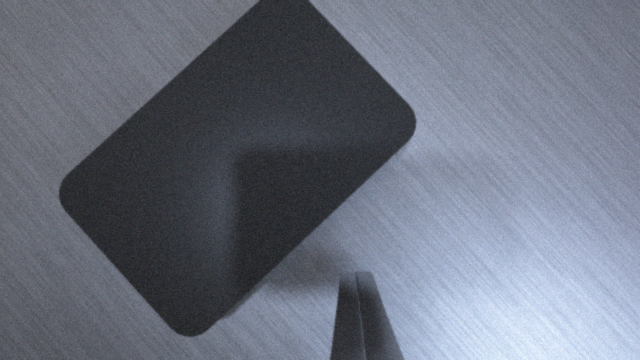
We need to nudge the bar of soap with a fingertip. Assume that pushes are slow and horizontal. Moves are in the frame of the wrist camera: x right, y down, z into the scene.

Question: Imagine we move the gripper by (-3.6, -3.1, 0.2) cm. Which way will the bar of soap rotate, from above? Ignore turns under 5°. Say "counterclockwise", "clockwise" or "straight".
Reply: clockwise

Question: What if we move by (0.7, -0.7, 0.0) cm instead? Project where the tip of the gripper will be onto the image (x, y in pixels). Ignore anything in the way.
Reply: (378, 256)

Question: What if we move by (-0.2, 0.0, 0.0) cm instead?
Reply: (347, 279)
